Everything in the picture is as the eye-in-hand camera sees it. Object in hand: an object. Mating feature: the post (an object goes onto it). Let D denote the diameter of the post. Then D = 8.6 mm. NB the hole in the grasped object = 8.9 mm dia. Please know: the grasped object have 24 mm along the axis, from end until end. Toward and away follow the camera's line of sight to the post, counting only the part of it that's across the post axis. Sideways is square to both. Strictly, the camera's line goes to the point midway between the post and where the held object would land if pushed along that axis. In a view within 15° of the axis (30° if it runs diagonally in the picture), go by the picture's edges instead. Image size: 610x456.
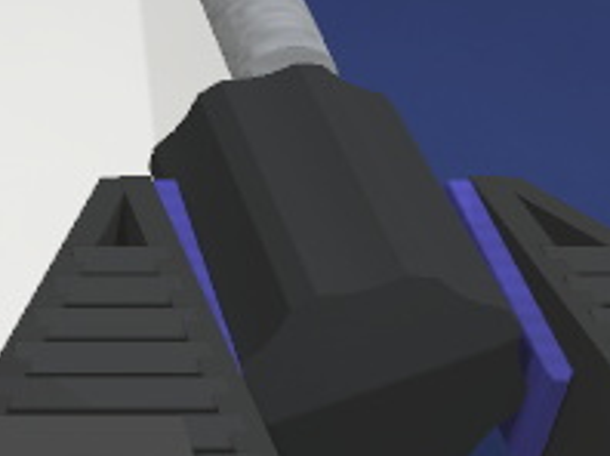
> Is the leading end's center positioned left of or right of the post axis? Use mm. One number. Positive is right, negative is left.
-4

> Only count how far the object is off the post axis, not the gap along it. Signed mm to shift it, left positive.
-4 mm

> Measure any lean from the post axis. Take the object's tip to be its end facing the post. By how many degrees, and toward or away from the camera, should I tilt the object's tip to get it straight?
3.4 degrees, toward the camera.

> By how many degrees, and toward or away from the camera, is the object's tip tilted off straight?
3.4 degrees, away from the camera.

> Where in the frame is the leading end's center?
(275, 163)

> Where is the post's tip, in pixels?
(288, 83)

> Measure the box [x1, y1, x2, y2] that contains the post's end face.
[238, 46, 337, 120]

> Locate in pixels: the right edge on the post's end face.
(336, 67)

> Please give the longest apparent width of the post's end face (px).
101 px

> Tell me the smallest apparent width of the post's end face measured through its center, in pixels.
71 px

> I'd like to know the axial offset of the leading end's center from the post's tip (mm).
10 mm

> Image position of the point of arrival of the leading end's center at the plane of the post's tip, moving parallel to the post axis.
(242, 83)
